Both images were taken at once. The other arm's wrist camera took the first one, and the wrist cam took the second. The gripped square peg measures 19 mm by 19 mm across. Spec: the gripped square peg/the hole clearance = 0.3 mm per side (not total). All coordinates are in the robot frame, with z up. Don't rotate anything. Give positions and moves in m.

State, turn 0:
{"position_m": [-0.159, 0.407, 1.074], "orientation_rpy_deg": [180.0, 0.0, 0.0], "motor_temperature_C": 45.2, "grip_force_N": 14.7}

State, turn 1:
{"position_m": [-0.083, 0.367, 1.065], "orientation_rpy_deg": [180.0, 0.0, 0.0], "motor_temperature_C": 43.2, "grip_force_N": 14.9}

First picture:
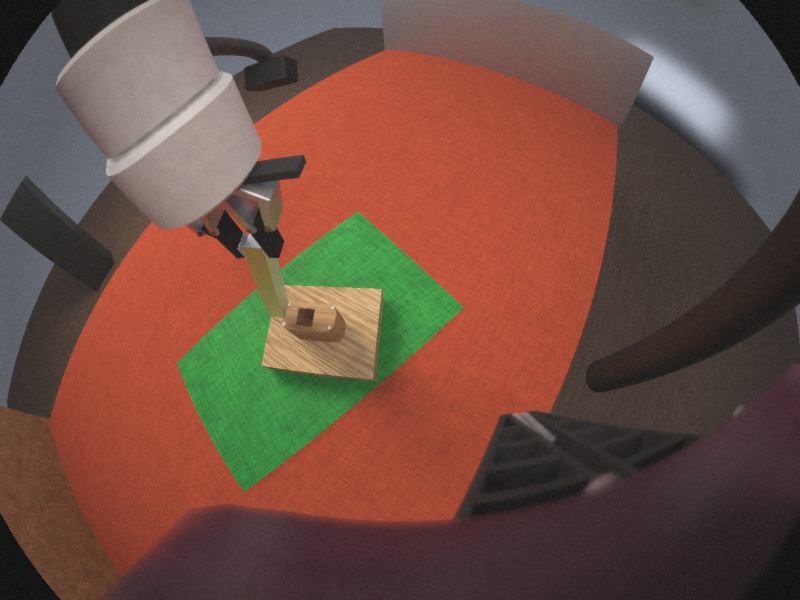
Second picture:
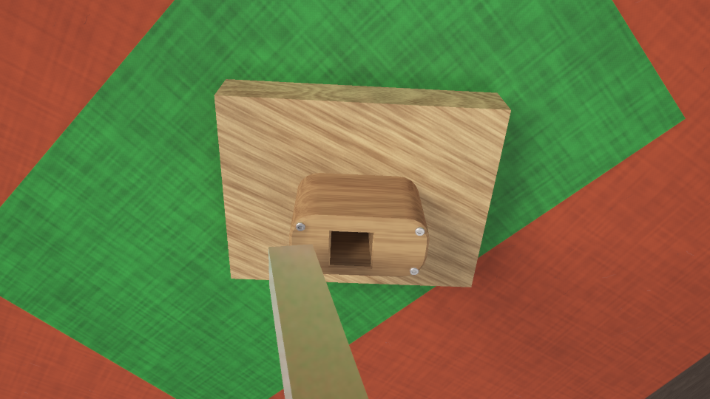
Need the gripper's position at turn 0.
[-0.159, 0.407, 1.074]
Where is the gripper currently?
[-0.083, 0.367, 1.065]
